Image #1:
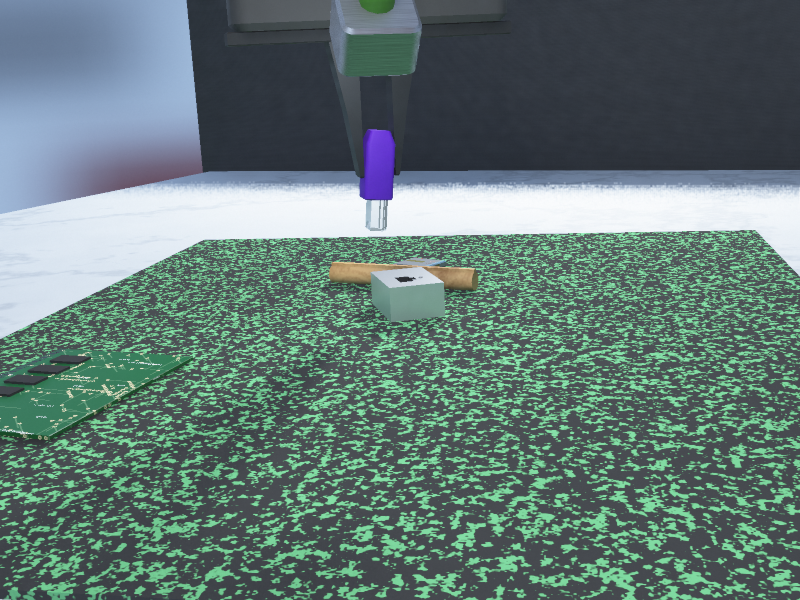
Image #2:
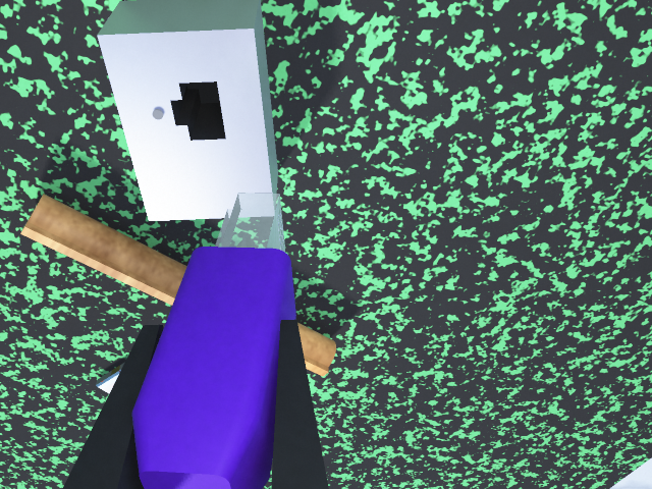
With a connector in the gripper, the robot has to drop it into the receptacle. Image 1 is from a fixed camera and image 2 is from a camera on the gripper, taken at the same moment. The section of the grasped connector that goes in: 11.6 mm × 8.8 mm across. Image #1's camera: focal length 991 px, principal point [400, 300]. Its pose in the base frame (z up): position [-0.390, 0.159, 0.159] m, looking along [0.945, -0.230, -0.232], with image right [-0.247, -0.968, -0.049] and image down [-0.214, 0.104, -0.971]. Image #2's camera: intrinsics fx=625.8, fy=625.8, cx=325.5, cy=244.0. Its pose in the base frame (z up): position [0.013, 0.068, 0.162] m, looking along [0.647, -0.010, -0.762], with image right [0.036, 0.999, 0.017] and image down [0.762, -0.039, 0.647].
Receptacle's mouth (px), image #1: [404, 279]
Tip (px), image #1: [374, 229]
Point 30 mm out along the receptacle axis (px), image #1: [401, 218]
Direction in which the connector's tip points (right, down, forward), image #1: [-0.05, 0.98, 0.21]
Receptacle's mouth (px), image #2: [203, 111]
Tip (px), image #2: [262, 221]
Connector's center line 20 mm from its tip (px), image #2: [239, 309]
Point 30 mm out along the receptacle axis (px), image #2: [176, 209]
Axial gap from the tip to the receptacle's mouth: 24.6 mm
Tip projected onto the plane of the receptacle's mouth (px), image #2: [270, 142]
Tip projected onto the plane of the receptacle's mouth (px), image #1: [377, 278]

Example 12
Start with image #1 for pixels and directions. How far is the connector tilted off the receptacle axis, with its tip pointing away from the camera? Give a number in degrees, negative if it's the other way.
-1

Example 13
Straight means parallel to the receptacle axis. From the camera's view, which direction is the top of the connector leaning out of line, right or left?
Right

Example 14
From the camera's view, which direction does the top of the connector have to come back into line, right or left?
Left

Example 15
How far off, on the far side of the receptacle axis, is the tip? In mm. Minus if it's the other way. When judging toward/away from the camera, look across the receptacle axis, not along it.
+4.2
